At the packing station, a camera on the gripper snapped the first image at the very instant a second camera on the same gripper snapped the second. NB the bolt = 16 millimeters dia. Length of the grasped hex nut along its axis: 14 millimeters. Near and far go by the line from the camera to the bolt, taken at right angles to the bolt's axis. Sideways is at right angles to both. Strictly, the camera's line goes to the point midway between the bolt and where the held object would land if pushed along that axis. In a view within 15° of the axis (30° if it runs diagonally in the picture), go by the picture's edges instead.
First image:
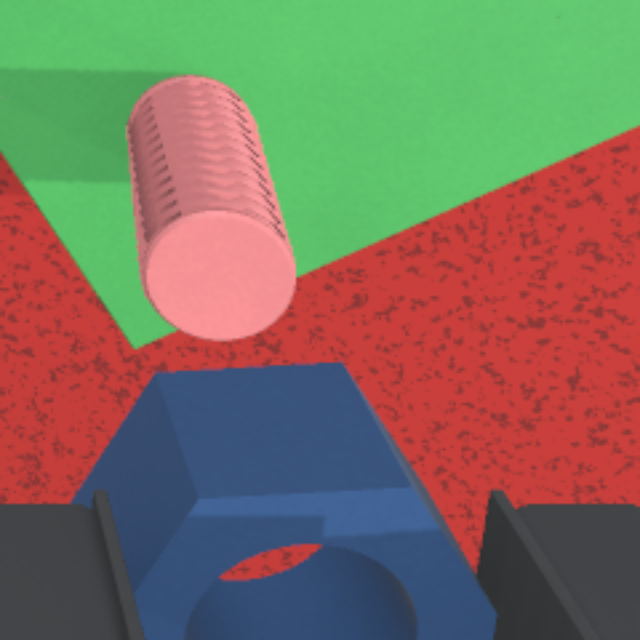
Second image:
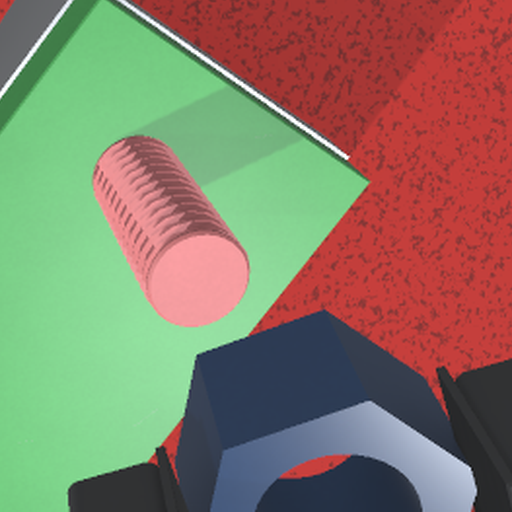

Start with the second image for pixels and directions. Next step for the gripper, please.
Swing the grasped hex nut's back end 9° right, pivoting on its leading end. Move the grasped hex nut 0.12 cm left and 0.08 cm to the far side. Then push it straight on.
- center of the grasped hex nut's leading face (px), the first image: (244, 497)
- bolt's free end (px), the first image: (218, 279)
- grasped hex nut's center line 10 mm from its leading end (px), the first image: (284, 598)
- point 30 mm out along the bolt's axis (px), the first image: (260, 495)
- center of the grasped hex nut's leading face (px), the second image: (296, 418)
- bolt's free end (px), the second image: (199, 281)
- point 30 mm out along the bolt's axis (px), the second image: (293, 434)
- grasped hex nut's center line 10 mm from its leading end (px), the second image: (325, 492)
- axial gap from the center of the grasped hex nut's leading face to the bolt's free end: 2.92 cm
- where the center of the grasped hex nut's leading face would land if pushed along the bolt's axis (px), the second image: (204, 272)
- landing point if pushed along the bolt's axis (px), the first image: (207, 287)
